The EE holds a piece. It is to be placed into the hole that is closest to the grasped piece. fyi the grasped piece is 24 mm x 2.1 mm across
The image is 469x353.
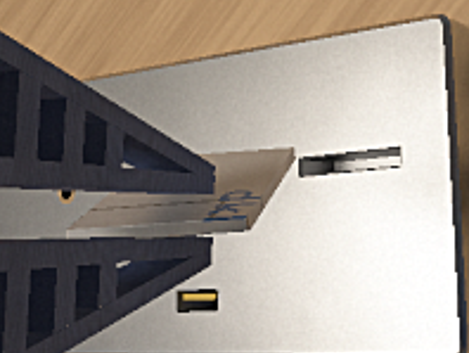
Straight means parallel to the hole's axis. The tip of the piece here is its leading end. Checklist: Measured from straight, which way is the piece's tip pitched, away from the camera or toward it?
The tip is pitched 28.1° away from the camera.
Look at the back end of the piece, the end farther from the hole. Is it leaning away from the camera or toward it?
Toward it
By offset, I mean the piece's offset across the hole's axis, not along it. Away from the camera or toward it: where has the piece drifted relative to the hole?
Toward it
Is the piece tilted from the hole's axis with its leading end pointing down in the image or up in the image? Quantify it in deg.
18.7° up
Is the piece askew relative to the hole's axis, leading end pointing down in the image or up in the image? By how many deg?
18.7° up
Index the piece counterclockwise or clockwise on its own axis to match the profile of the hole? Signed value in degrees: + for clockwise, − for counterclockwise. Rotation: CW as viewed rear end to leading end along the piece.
-4.0
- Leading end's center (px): (224,158)
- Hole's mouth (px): (348,162)
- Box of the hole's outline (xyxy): [300, 148, 399, 175]
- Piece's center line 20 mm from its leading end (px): (186,199)
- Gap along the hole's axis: 42 mm
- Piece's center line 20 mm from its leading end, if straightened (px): (129,149)
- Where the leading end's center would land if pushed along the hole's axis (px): (362,170)
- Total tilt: 33.3°
